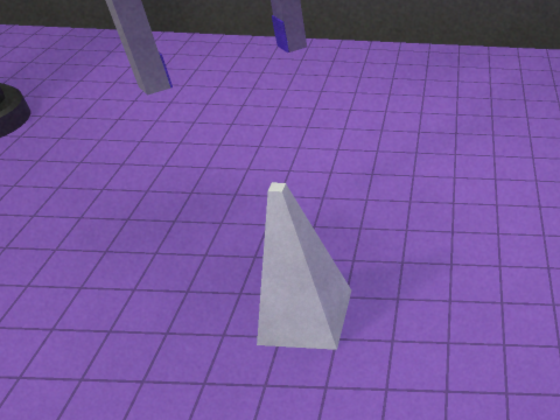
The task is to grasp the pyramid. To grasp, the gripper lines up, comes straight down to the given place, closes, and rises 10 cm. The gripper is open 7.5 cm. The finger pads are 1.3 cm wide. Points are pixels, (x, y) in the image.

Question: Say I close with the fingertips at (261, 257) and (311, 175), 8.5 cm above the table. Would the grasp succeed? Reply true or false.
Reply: true
